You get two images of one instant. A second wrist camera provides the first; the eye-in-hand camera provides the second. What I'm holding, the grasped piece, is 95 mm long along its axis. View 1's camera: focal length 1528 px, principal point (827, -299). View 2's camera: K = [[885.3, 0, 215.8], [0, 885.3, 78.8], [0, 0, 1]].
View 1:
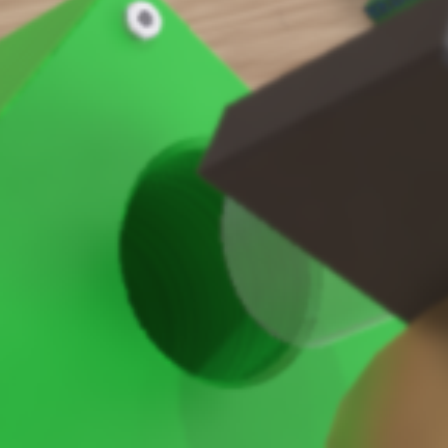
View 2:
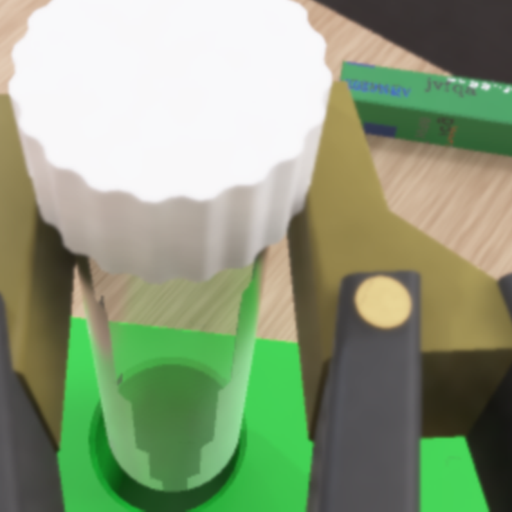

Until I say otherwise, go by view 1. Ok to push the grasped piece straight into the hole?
Not yet. Tilt the grasped piece's back end 2 degrees up in the image, pivoting on its tip. Shift the grasped piece 2.1 mm up in the image. Then slide it straight in.
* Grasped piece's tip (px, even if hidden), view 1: (295, 244)
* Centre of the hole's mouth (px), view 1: (227, 257)
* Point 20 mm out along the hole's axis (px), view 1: (354, 194)
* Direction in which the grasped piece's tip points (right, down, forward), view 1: [-0.86, 0.42, 0.30]
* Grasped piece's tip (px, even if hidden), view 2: (173, 422)
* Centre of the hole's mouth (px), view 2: (168, 433)
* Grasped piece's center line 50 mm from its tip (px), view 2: (172, 291)
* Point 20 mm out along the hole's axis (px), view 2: (161, 393)
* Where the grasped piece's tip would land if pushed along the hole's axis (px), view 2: (176, 440)
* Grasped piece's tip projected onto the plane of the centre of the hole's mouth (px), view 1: (233, 274)
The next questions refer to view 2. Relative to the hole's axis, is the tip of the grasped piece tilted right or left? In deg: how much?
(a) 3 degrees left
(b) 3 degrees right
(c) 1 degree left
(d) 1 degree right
a
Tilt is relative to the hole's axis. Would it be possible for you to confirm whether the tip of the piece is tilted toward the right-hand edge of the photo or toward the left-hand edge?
It is tilted toward the left-hand edge.
